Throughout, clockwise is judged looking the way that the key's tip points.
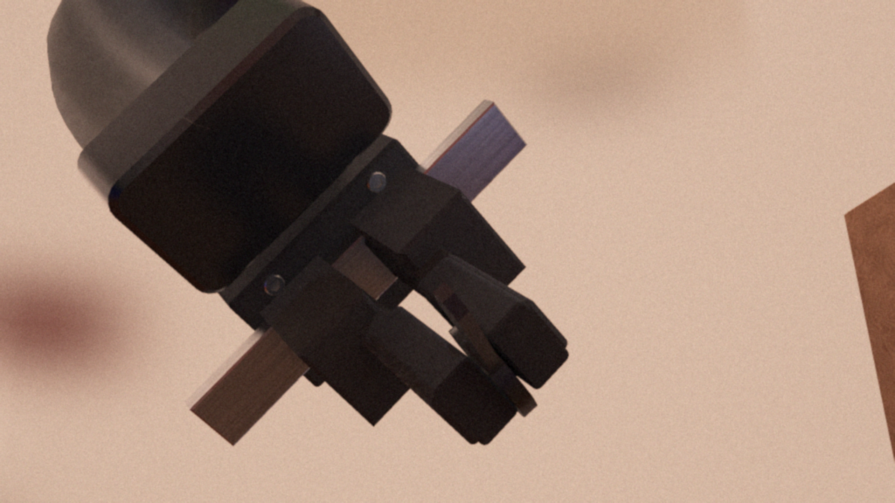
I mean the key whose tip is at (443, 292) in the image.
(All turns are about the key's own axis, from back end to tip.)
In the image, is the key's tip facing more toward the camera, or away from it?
toward
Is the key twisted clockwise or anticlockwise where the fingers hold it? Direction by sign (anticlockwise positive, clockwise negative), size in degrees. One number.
5
